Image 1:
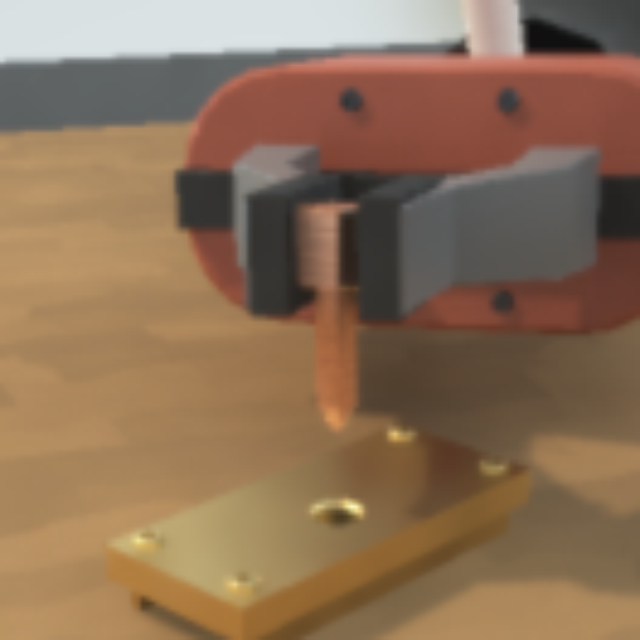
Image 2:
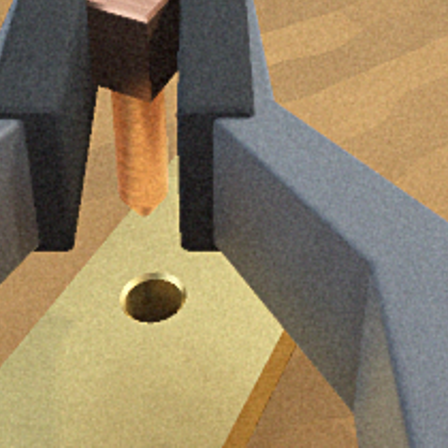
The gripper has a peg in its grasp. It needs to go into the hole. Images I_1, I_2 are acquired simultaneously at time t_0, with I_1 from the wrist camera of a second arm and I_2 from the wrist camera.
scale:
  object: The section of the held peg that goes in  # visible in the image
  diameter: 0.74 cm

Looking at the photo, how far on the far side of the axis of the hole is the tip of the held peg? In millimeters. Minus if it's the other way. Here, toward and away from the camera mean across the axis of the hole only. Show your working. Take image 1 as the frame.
Image 1: leading end at (337, 427), hole at (336, 513)
Image 2: leading end at (144, 211), hole at (152, 296)
Let g be the gap along the axis, d the offset away from image 1's camera, and s the offset to the right in image 1
s ≈ -0.2 mm
In image 1 it looks 15.6 mm out along the axis: 0.91 g + 0.42 d = 15.6
In image 2 it looks 12.0 mm out along the axis: 0.72 g - 0.69 d - 0.09 s = 12.0
Solving: g = 17.0 mm, d = 0.4 mm
Answer: +0.4
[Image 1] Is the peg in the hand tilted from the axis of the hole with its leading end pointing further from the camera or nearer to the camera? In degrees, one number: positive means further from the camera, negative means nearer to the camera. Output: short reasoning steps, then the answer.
If it were straight, the peg would be seen about 68° from end-on
It's seen about 75° from end-on
Its tail end leans 75 - 68 = 7° further from the camera, so its leading end points nearer to the camera
Answer: -7
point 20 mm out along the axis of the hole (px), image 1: (338, 412)
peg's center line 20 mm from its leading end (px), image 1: (335, 316)
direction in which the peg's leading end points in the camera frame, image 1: [0.01, 0.92, 0.39]
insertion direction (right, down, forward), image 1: [-0.01, 0.86, 0.50]
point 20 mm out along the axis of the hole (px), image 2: (140, 192)
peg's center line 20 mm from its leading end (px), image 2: (138, 105)
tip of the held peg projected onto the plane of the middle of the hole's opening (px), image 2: (154, 298)
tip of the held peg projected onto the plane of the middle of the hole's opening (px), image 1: (336, 512)
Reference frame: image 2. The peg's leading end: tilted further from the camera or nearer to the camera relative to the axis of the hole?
further
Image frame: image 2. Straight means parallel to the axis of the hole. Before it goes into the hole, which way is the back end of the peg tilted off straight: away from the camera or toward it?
The back end is tilted 7° toward the camera.
